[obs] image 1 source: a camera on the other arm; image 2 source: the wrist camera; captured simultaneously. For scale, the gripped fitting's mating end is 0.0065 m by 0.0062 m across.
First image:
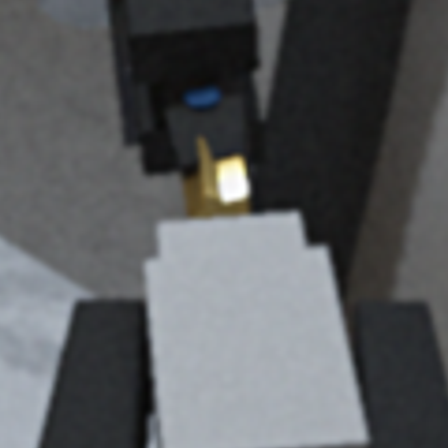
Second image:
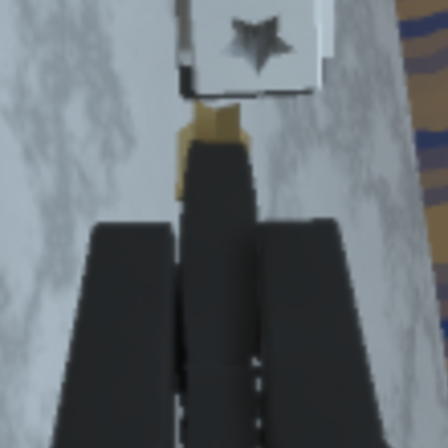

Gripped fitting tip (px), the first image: [220, 214]
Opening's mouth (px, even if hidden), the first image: [228, 264]
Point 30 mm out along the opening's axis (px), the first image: [199, 70]
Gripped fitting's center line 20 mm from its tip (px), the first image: [202, 91]
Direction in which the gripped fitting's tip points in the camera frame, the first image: [0.12, 0.63, -0.77]
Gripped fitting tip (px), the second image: [214, 124]
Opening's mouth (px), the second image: [255, 42]
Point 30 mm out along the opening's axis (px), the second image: [265, 281]
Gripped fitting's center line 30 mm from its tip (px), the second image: [217, 392]
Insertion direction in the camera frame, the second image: [-0.03, -0.63, 0.77]
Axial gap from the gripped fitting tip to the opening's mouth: 1.1 cm
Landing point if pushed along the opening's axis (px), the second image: [213, 41]
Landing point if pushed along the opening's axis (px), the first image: [232, 295]
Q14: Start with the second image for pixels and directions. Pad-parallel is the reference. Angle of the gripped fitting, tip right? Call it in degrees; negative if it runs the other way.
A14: 0
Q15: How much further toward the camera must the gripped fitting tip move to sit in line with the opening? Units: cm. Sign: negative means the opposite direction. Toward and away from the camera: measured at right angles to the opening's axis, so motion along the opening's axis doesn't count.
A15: 0.0
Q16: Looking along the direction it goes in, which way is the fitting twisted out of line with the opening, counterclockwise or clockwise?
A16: It's twisted 8° clockwise out of line.
